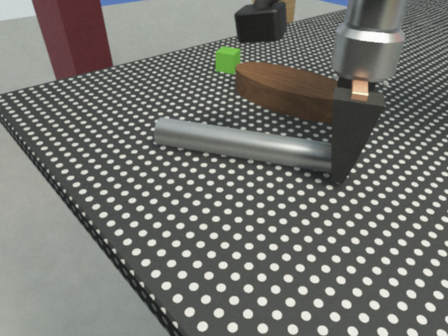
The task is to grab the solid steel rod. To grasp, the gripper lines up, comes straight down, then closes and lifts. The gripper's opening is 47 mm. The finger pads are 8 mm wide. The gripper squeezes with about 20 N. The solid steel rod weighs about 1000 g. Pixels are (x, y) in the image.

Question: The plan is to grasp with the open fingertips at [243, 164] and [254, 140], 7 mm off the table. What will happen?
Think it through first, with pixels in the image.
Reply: Way in: clear.
The fingers overlap it by 22 mm from their tips.
Width at the pads: 29 mm
Once gripped, the pads press on it head-on.
Weight: about 1000 g
Center of mass: [250, 145], 1 mm horizontally from the middle of where it's gripped
The pads can hold that.
Answer: It's held firmly, and lifts cleanly.
